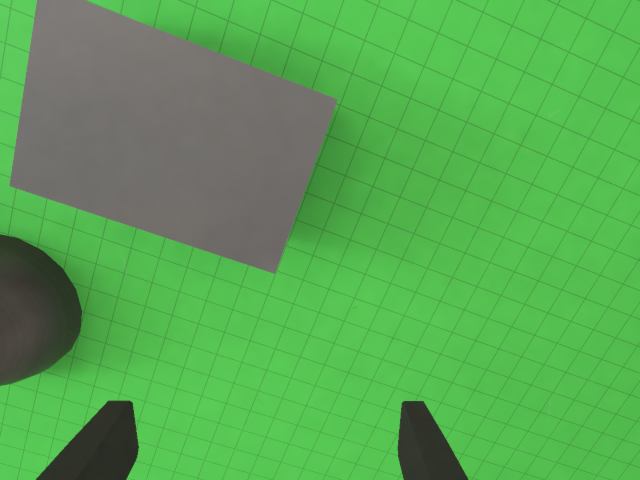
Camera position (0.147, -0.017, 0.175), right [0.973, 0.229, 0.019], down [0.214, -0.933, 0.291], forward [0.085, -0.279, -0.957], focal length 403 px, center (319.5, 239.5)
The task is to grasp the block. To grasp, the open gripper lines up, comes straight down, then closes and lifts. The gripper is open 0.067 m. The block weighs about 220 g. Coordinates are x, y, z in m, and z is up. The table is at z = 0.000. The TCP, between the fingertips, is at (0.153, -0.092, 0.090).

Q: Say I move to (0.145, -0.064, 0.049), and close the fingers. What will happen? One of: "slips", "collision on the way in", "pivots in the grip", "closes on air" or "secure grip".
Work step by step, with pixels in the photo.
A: Open fingertips: (174, 259) and (376, 262)
Their height above the table: 0.049 m
Way in: clear.
Between the pads: nothing. They close 0.005 m short of it.
Answer: closes on air

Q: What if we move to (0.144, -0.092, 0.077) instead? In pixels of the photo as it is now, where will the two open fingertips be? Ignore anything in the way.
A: (124, 386) and (361, 386)

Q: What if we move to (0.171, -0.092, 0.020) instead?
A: (248, 311) and (405, 312)
